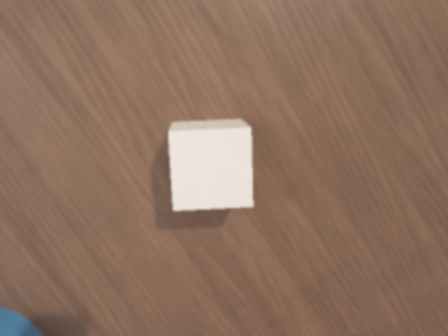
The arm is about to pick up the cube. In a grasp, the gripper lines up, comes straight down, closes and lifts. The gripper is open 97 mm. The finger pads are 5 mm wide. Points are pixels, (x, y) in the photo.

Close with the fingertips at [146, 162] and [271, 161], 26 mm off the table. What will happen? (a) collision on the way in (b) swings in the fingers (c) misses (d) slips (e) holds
e
